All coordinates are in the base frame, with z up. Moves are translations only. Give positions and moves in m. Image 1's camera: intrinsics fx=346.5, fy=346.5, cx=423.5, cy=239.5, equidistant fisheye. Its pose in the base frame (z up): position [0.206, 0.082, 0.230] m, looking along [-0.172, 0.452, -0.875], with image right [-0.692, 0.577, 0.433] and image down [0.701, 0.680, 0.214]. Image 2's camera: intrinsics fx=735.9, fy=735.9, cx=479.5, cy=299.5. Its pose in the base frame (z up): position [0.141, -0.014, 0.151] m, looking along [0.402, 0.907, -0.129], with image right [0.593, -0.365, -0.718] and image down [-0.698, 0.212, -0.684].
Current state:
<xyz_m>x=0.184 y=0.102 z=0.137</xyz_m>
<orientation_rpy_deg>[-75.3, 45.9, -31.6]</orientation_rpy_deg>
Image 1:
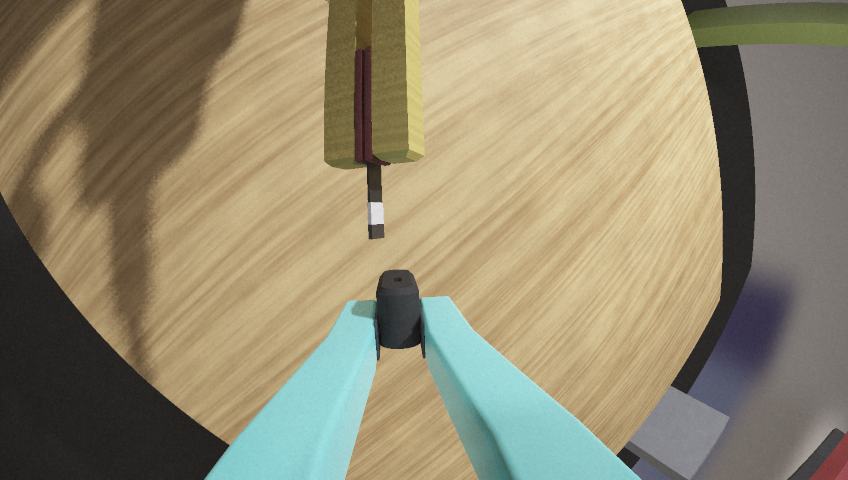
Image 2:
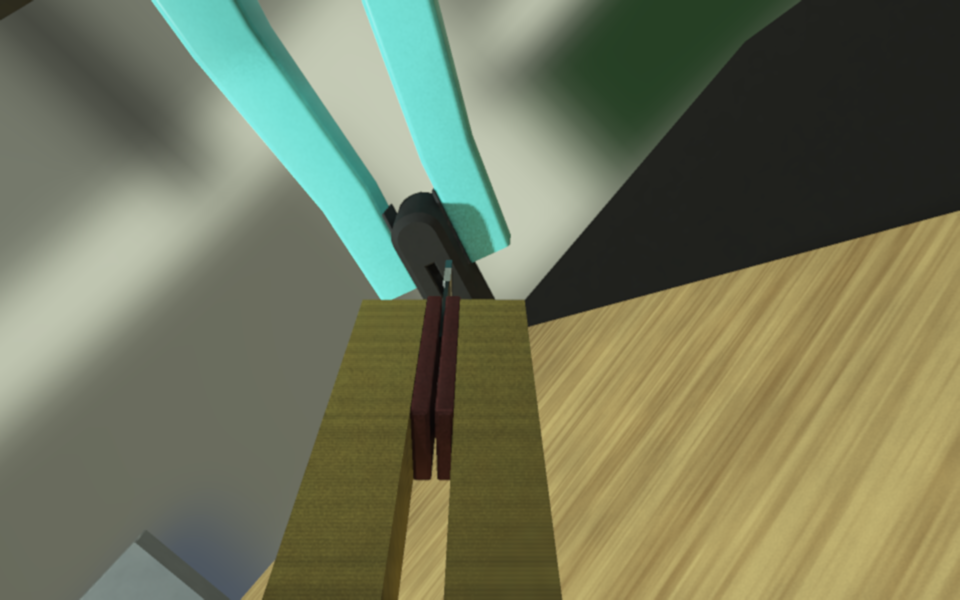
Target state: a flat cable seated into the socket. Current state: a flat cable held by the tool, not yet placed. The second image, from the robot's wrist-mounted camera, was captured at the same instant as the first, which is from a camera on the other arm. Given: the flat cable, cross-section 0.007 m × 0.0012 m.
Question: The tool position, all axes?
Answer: x=0.184 y=0.102 z=0.137
